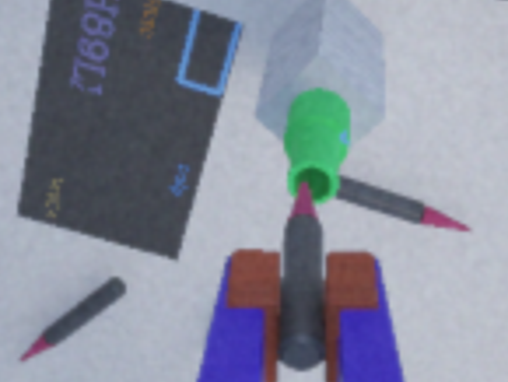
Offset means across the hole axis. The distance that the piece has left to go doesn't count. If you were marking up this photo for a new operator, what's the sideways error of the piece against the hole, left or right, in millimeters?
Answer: Left, 1.6 mm

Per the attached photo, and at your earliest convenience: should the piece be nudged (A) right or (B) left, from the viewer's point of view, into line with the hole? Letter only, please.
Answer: A

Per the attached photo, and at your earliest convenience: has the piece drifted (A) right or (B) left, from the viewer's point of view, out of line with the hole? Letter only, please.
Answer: B

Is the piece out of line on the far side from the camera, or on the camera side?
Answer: On the camera side, 4.1 mm.

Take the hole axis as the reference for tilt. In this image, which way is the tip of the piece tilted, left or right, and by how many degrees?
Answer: Left, 3 degrees

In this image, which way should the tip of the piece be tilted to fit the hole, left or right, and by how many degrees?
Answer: Right, 3 degrees

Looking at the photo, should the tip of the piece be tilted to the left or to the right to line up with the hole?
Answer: To the right.
